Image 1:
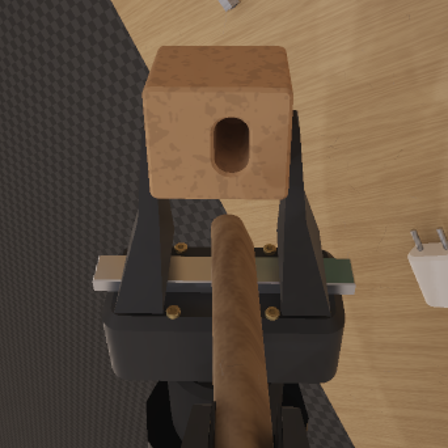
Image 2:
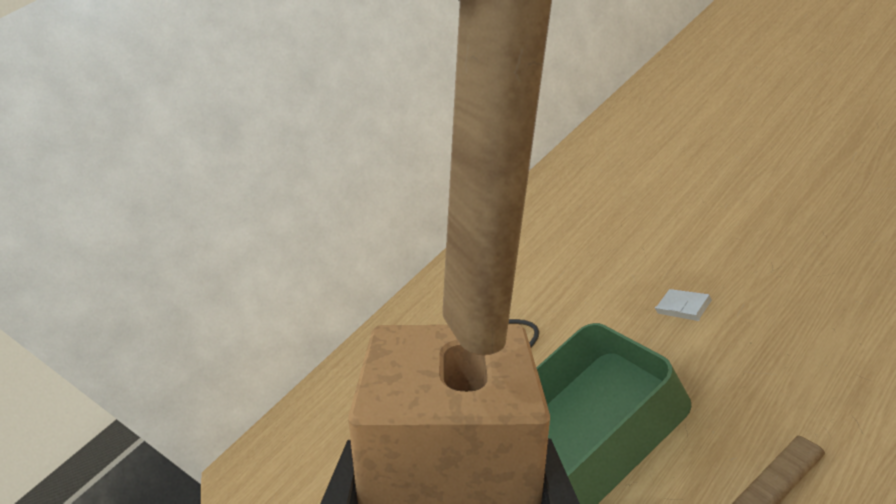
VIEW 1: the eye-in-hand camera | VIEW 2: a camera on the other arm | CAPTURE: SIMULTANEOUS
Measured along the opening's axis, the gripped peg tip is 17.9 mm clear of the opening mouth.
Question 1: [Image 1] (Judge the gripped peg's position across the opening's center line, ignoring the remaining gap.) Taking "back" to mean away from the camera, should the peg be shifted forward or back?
forward
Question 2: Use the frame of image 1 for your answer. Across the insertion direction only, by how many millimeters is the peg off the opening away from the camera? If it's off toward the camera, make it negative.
+14.7 mm
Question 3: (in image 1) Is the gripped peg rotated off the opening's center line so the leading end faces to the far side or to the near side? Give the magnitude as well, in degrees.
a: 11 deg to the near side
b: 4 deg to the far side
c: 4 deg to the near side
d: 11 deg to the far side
c
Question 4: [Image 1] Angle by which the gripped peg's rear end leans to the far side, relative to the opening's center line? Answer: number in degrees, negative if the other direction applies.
4
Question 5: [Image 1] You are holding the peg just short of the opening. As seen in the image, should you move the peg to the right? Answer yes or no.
No
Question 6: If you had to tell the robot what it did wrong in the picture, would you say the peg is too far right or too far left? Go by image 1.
I'd say it's too far right.
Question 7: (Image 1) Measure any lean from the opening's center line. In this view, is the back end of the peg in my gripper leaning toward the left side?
No
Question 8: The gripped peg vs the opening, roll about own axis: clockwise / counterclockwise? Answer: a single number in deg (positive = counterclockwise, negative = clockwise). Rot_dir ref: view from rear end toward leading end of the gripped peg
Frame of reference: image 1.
21
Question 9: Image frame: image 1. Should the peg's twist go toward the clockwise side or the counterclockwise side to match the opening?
clockwise
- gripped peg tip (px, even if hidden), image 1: (232, 235)
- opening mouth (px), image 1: (231, 147)
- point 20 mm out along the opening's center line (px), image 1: (229, 189)
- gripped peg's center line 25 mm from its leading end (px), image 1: (237, 314)
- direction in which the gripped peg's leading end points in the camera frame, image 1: [-0.03, -0.55, 0.83]
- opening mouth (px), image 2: (464, 363)
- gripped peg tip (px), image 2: (472, 329)
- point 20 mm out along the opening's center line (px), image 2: (465, 280)
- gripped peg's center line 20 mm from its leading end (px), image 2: (482, 222)
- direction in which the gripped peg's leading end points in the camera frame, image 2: [-0.05, 0.89, 0.45]
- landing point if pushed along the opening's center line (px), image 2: (471, 411)
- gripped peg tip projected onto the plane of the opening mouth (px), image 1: (233, 194)
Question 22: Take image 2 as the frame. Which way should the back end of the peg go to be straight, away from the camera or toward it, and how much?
Away from the camera, 4 degrees.
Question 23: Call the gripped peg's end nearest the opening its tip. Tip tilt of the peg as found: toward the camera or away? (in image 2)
As found, the tip is tilted 4° away from the camera.
